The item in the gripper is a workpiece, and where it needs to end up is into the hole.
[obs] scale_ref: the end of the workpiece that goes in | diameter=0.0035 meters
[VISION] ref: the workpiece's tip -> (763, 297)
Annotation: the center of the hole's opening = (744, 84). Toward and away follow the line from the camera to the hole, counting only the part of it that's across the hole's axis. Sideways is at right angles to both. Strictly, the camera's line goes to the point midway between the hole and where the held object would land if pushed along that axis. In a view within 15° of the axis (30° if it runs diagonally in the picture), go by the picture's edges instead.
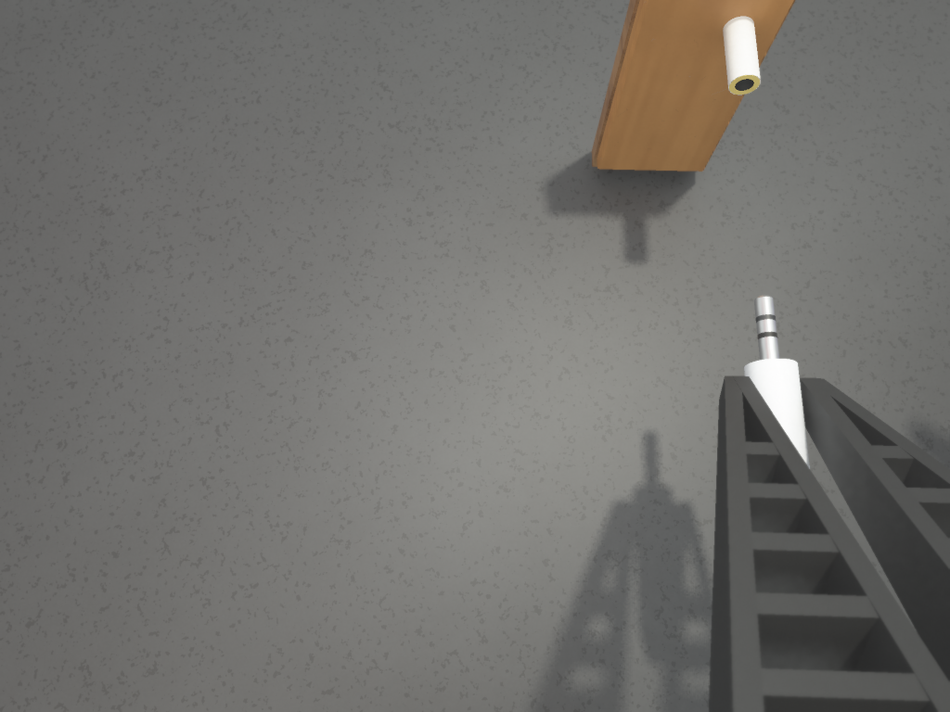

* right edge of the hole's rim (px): (754, 82)
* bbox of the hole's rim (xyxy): [734, 78, 754, 90]
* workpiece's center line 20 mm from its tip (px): (773, 396)
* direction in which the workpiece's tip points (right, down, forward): [0.03, -0.95, 0.31]
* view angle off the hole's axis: 53°
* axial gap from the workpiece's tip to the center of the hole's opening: 0.0469 m
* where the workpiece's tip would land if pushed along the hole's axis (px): (742, 96)
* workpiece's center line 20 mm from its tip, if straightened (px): (773, 396)
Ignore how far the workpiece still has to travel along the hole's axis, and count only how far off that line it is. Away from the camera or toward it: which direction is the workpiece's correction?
Toward the camera.
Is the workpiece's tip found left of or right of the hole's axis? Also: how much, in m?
left, 0.0006 m
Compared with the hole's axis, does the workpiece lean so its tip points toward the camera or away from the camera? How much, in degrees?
0°
